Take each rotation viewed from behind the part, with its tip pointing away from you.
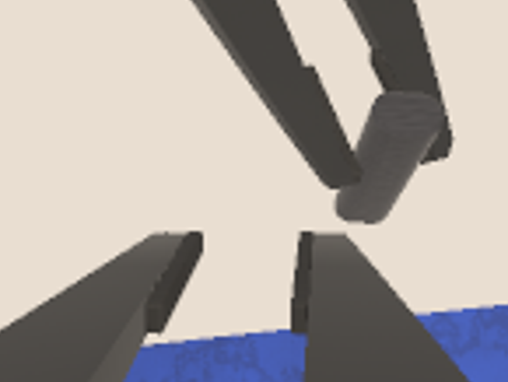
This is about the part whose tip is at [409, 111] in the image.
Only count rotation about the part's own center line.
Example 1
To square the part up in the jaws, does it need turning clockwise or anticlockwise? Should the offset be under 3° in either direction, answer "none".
clockwise
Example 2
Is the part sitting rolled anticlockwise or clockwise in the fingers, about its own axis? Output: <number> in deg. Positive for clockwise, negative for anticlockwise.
-19
